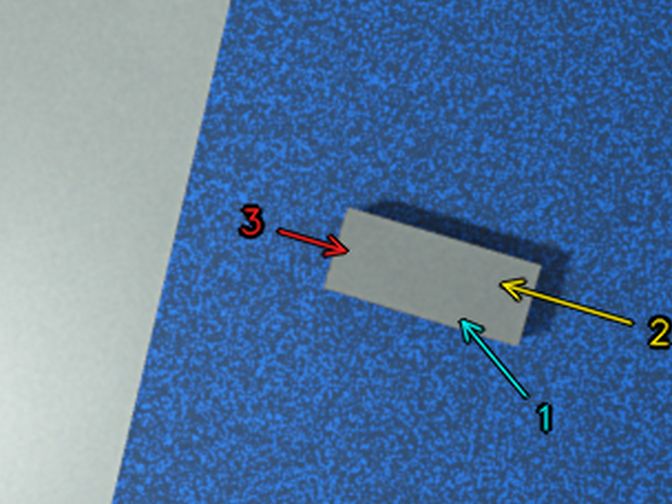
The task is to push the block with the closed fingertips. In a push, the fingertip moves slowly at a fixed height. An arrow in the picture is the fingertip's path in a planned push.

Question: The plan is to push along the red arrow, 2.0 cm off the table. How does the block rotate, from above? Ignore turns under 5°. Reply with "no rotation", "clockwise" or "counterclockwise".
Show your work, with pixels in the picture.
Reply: The push goes from (279, 231) to (344, 250).
In the picture, it goes mostly right.
The center of mass is at (428, 277).
The push's line passes through the center of mass.
Pushing right, through the center of mass, slides it with almost no turn.
Answer: no rotation
